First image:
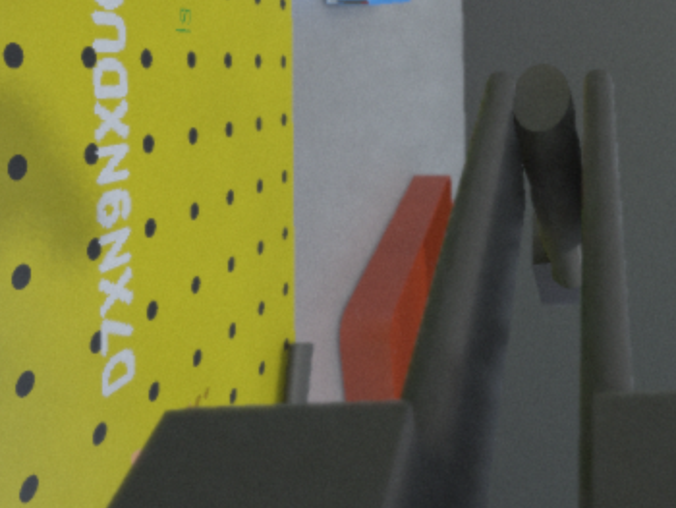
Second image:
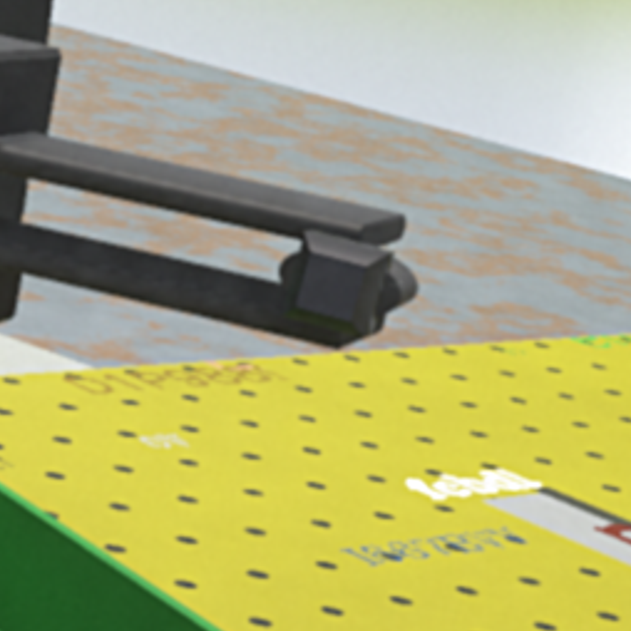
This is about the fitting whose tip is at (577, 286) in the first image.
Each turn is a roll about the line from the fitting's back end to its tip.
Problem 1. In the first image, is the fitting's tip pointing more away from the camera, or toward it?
Away
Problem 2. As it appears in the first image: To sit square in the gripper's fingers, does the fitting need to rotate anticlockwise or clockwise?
Clockwise
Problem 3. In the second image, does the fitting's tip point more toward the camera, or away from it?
Toward
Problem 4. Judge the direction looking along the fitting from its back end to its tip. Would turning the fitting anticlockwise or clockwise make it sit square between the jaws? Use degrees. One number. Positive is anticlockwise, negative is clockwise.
-3
